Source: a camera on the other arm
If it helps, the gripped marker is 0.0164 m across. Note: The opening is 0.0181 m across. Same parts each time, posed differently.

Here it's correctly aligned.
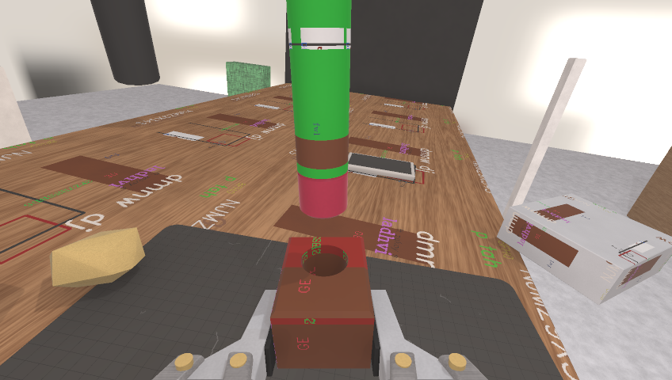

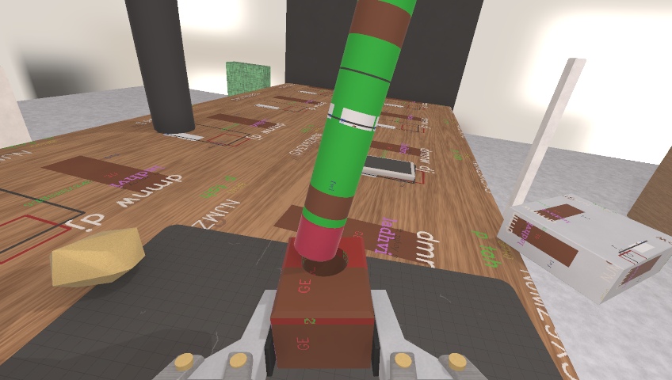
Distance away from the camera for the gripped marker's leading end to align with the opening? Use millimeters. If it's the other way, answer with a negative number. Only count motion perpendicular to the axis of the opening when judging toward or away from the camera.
-2.4
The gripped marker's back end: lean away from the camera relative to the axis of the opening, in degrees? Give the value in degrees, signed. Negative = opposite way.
6
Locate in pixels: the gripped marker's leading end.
(314, 250)
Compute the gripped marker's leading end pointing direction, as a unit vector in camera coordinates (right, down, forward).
[-0.27, 0.91, 0.32]

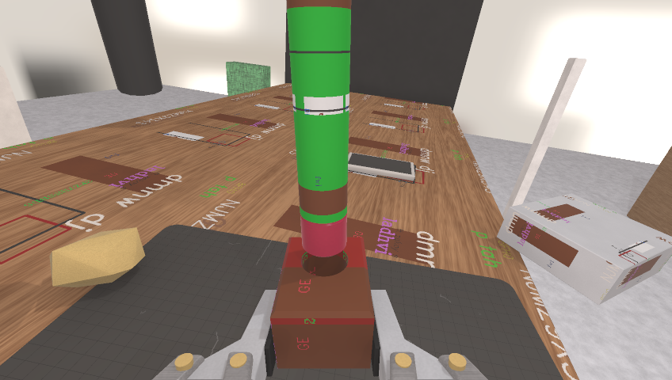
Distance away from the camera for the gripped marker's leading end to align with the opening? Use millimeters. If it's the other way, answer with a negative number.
-0.2
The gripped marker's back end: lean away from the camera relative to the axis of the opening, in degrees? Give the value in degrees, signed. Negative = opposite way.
0
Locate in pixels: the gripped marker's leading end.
(324, 244)
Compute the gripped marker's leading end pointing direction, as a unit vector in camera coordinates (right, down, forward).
[0.00, 0.89, 0.45]

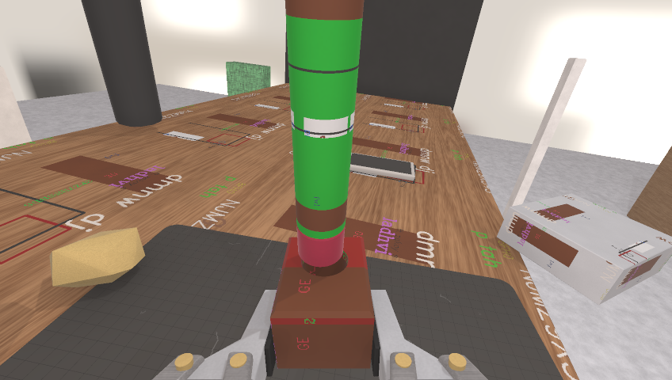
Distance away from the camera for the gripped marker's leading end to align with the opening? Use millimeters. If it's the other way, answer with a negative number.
2.0
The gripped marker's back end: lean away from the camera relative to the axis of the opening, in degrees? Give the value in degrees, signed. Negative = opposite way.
-10
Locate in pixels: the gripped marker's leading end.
(320, 250)
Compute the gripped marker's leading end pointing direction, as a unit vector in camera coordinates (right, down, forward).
[-0.04, 0.80, 0.60]

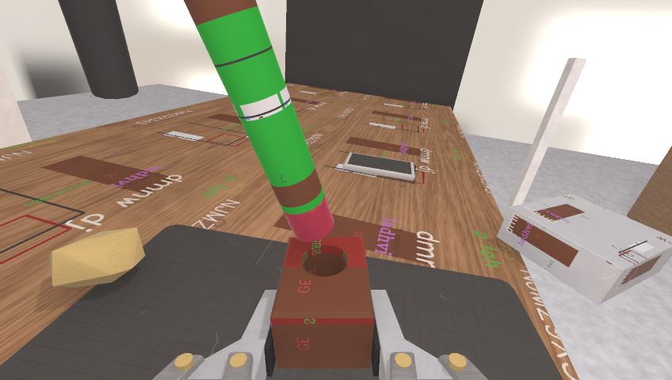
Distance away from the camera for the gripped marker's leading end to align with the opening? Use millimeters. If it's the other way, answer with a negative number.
-8.3
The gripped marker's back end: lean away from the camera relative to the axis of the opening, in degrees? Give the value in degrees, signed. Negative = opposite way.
-6
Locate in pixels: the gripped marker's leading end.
(314, 228)
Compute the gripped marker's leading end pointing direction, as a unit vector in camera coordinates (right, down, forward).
[0.26, 0.80, 0.54]

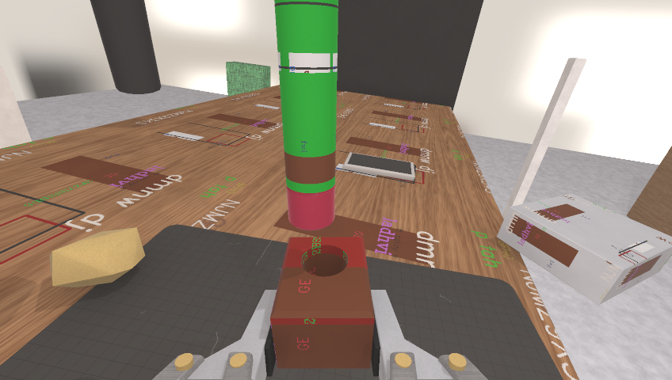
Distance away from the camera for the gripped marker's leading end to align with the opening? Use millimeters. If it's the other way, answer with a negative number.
-1.6
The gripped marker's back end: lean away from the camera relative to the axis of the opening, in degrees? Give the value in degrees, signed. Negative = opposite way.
0
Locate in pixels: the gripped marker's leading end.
(311, 219)
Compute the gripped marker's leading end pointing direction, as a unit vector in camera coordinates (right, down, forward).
[-0.02, 0.90, 0.44]

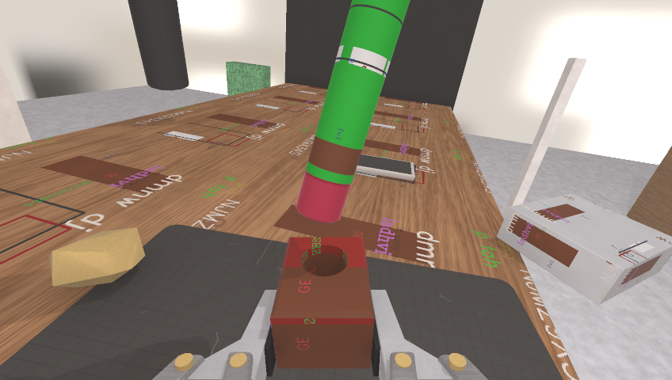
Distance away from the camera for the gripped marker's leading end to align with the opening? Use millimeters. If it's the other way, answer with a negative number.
-1.5
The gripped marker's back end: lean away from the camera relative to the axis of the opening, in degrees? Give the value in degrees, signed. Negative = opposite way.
10
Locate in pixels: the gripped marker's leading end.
(317, 214)
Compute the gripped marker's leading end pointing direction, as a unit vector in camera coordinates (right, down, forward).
[-0.28, 0.92, 0.25]
